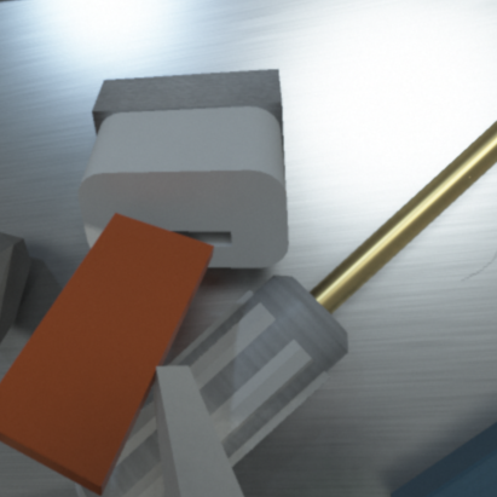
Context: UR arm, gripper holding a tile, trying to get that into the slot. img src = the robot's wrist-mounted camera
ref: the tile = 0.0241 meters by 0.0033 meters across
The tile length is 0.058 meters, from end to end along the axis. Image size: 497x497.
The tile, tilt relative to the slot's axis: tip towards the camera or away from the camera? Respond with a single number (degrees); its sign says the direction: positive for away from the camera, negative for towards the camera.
-3

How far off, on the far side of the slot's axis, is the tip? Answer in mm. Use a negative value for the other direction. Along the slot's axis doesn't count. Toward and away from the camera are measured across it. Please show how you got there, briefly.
Tip at (163, 233), slot at (177, 238)
Gap along the axis ≈ 6.6 mm
Pushed straight in, it lands at (165, 214)
Its miss has a component of 21.4 px towards the camera
Scale that way ≈ 3.16 px/mm
Offset = 21.4 / 3.16 = 6.8 mm
Answer: -6.8

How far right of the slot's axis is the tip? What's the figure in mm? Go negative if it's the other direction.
-3.6

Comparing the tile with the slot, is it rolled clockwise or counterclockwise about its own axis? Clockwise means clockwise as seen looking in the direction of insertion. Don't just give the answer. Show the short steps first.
Across its tip, its midline runs from (115, 217) to (213, 250)
Matched to the slot, that would run from (116, 223) to (213, 243)
So it's rolled about 10° clockwise
Answer: Clockwise

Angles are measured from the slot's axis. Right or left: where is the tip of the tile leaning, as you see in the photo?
right

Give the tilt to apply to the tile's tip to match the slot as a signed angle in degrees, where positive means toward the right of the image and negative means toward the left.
-15°

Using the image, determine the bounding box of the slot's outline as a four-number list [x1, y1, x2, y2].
[125, 230, 232, 246]

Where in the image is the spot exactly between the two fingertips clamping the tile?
(69, 380)

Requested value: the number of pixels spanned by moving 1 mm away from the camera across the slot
3.1

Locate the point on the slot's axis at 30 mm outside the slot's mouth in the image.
(165, 337)

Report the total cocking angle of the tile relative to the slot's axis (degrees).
16
